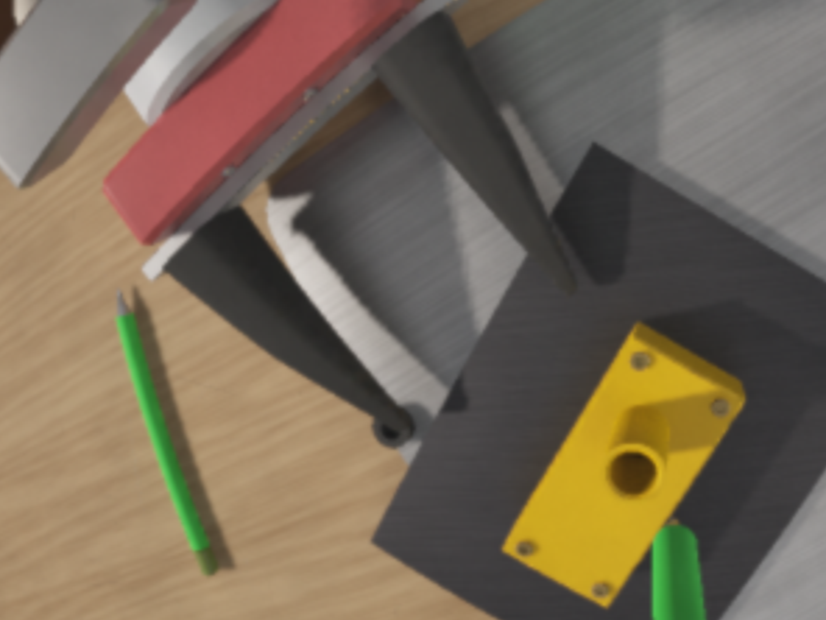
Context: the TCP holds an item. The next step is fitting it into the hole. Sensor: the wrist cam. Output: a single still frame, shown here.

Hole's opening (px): (633, 474)
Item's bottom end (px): (673, 519)
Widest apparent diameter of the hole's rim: 49 px
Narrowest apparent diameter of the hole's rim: 44 px
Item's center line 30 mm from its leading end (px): (677, 593)
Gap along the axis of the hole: 36.9 mm
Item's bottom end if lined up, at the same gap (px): (621, 538)
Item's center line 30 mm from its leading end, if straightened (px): (670, 591)
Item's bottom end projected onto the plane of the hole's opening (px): (675, 458)
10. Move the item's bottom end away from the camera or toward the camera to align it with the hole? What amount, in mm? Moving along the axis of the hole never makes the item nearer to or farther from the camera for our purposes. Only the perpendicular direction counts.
Away, 5.6 mm
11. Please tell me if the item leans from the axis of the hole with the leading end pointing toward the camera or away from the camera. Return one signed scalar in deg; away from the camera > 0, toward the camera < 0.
0
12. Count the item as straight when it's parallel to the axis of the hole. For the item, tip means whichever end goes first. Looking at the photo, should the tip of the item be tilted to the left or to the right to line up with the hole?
To the right.
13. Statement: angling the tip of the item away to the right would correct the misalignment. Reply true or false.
true
